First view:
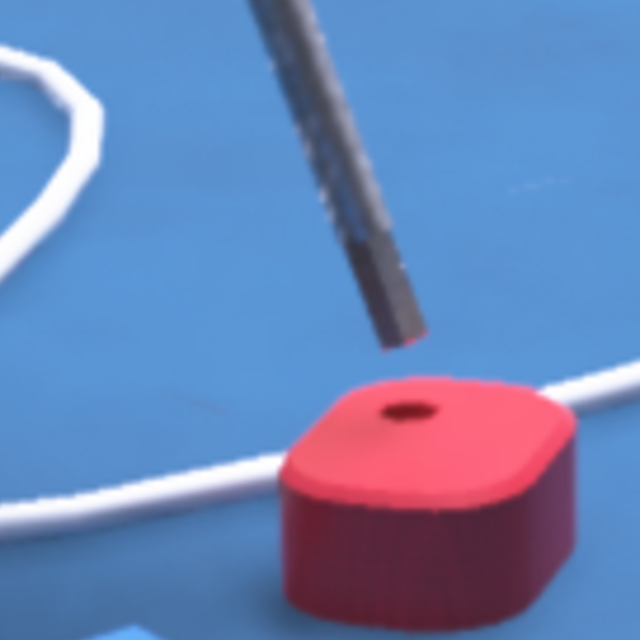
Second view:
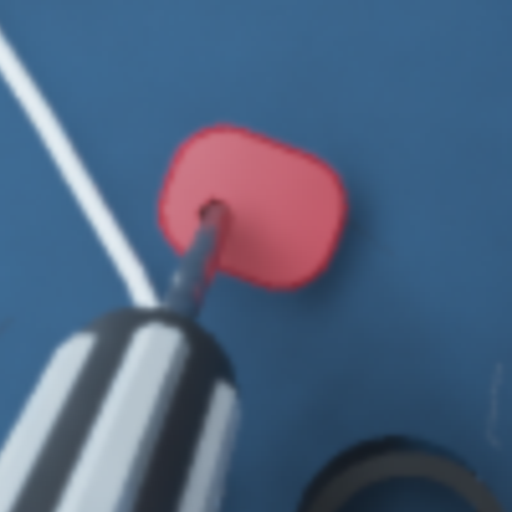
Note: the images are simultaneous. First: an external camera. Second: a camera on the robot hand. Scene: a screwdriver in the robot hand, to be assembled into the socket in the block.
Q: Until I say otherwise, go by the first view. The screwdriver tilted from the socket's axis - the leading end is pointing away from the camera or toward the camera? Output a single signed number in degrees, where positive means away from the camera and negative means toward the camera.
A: -6
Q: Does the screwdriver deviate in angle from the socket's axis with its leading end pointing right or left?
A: right
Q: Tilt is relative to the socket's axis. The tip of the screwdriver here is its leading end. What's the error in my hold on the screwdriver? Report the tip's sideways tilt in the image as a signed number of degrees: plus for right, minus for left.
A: 19°
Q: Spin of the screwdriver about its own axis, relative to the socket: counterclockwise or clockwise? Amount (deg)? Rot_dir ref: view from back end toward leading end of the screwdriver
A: Can't tell exactly from this view: probably between 3 deg clockwise and 35 deg counterclockwise. I'd look again from closer, or from another side.
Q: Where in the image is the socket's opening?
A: (408, 410)
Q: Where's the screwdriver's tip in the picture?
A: (404, 340)
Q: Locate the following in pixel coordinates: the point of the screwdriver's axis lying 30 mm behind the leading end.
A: (284, 17)
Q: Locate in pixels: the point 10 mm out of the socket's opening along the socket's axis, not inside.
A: (406, 302)
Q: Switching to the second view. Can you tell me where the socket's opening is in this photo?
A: (215, 216)
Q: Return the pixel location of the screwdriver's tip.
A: (218, 218)
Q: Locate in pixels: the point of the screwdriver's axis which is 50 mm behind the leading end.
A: (163, 352)
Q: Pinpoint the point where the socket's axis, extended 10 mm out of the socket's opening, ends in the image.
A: (213, 217)
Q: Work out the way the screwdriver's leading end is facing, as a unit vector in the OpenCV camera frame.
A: [-0.02, -0.41, 0.91]
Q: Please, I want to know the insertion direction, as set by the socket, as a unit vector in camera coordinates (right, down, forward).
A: [-0.14, -0.11, 0.98]
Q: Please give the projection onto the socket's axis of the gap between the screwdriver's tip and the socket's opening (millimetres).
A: 6.8 mm
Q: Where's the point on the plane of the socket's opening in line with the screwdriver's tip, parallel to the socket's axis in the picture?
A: (219, 218)
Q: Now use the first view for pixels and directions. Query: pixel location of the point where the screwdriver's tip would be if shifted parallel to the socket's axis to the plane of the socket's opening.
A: (406, 413)
